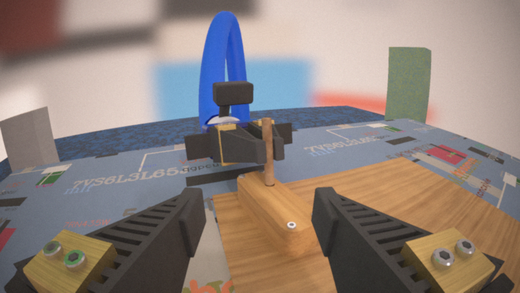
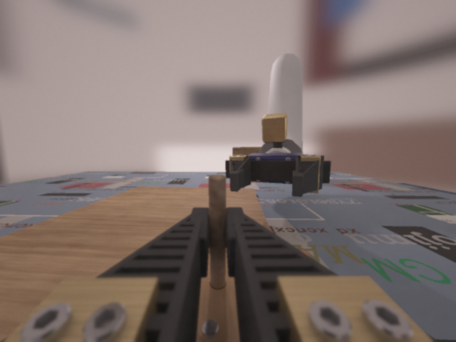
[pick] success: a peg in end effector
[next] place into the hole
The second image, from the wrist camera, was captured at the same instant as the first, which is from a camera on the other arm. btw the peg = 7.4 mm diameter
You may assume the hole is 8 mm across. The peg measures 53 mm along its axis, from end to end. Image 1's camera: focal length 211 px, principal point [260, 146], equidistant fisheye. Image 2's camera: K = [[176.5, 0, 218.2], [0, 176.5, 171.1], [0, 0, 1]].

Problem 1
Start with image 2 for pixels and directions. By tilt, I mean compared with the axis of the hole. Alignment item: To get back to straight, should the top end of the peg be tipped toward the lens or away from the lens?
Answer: The top end should be tipped 6.6° away from the lens.
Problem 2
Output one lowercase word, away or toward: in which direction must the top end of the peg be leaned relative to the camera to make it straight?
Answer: away
